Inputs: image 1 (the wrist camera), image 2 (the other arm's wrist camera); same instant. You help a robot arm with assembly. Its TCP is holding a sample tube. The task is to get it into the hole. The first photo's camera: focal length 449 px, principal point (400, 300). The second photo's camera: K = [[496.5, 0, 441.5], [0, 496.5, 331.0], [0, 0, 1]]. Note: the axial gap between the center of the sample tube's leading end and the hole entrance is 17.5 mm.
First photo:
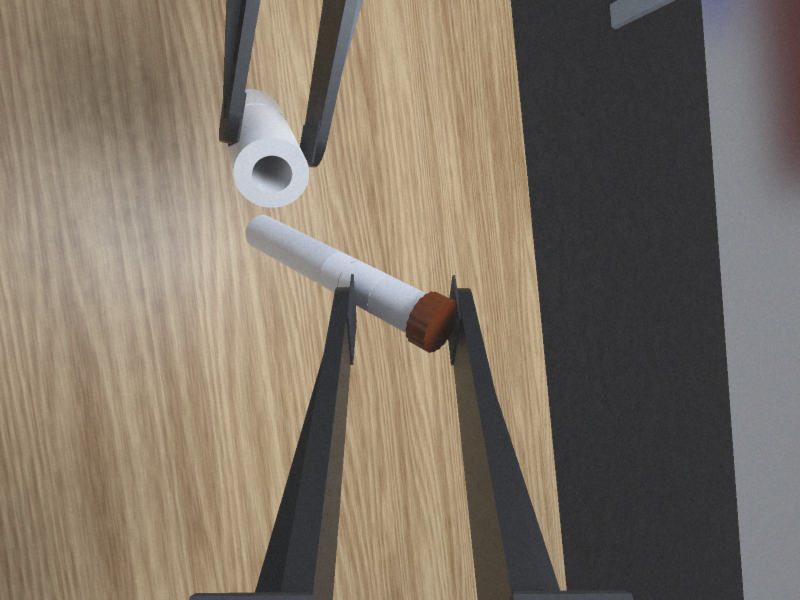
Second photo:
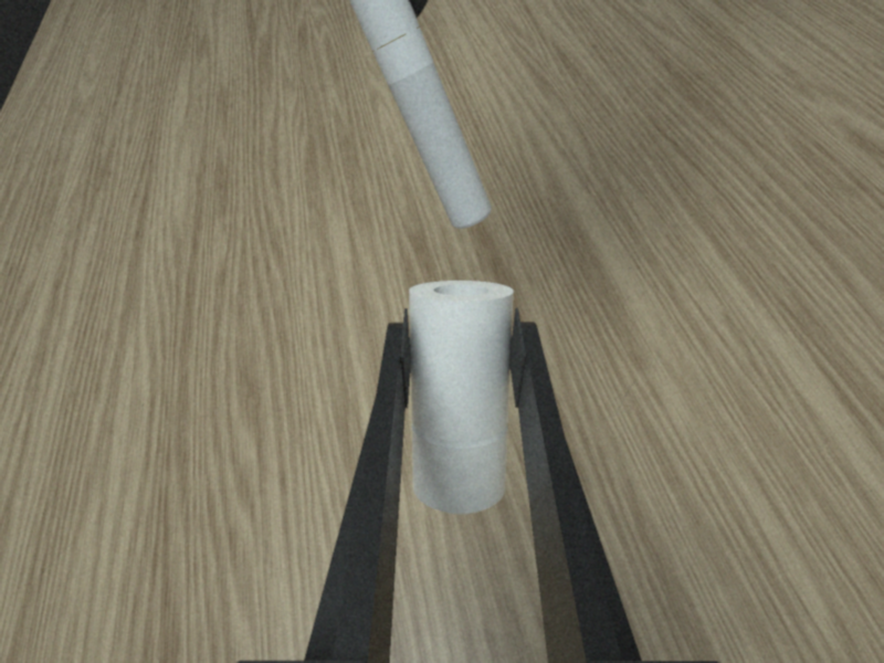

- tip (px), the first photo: (259, 230)
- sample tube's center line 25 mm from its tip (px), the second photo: (435, 132)
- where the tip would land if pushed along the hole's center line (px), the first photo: (253, 207)
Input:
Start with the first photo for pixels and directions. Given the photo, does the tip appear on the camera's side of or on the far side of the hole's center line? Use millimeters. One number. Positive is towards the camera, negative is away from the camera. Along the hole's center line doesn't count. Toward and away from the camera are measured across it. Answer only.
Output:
-11.1
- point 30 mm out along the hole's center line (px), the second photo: (462, 169)
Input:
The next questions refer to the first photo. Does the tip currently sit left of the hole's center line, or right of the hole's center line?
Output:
left
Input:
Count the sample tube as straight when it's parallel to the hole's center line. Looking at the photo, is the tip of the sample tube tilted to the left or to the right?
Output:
To the left.
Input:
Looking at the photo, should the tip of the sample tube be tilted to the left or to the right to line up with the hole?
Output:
To the right.
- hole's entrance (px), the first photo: (272, 174)
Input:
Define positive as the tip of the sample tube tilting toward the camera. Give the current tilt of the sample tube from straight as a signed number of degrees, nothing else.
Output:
-2
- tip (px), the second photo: (472, 218)
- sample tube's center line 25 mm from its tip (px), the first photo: (304, 254)
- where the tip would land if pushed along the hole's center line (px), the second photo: (471, 279)
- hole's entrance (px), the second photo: (461, 289)
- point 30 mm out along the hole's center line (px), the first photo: (286, 214)
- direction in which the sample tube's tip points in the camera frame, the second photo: [0.41, 0.77, 0.49]
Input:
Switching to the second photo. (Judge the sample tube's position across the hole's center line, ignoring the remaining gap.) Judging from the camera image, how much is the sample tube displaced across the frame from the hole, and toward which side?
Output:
2.8 mm toward the right
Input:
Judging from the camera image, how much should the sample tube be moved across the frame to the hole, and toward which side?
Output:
2.8 mm toward the left
